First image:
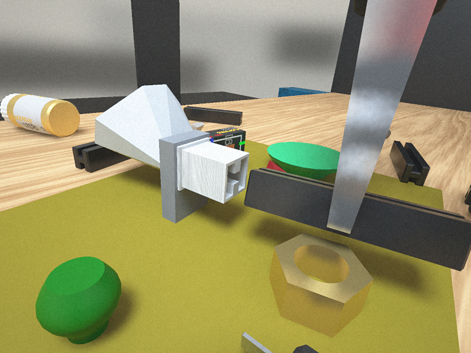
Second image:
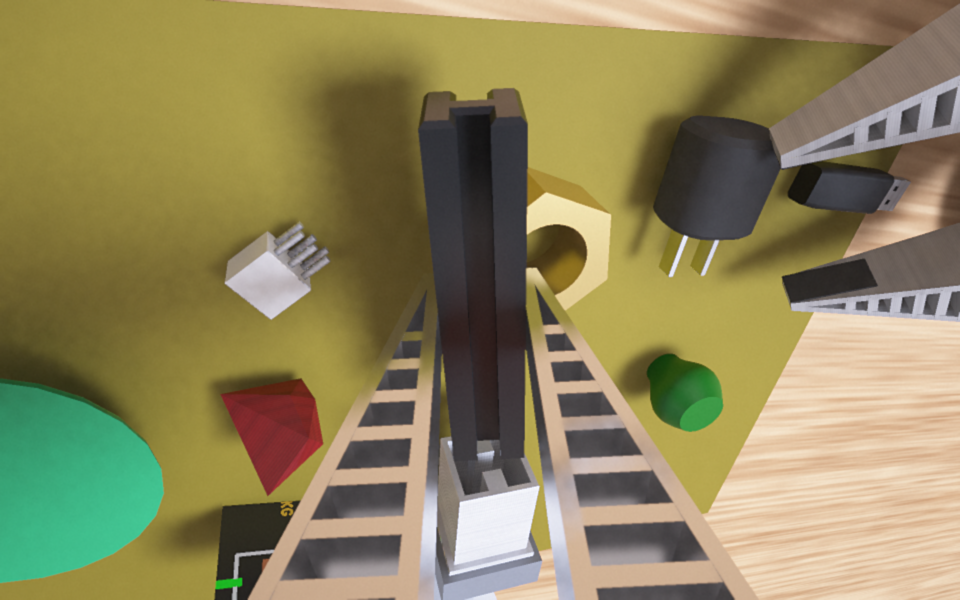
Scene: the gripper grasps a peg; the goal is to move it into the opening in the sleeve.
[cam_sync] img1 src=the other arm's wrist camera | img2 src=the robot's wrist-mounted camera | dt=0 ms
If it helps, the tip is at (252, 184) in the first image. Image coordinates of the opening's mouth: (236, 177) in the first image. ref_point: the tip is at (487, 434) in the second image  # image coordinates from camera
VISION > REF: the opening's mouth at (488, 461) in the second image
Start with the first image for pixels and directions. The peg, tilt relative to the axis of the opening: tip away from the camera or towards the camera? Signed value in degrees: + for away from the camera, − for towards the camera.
-6.1

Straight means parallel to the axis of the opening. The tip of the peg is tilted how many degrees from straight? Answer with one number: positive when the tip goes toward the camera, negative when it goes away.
+6.1°

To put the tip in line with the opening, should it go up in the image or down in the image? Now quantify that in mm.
up, 1.1 mm

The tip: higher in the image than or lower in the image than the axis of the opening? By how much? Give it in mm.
lower, 1.1 mm

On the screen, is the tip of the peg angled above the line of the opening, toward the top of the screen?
No

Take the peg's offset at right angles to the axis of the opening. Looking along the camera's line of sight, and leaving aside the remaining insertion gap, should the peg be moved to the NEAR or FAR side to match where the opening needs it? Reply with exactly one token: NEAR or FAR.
NEAR

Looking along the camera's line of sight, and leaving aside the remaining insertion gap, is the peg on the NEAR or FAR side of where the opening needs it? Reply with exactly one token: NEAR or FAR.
FAR

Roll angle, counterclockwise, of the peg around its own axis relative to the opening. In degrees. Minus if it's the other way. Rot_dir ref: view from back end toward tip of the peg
-14.9

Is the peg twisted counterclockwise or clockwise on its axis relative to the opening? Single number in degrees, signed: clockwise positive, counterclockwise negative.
14.9

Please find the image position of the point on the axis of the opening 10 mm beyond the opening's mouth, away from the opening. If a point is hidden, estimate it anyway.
(251, 182)

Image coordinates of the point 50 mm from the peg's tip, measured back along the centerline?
(344, 209)

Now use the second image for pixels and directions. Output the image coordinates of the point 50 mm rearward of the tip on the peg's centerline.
(481, 302)

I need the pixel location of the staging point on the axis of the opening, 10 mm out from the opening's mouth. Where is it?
(491, 439)

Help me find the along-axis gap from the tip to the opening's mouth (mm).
10.6 mm

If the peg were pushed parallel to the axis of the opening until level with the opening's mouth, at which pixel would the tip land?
(485, 457)

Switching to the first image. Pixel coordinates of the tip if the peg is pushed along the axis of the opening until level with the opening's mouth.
(237, 179)

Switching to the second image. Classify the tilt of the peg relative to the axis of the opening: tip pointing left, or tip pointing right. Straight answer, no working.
right

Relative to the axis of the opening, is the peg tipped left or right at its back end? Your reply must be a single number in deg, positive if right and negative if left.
-6.4
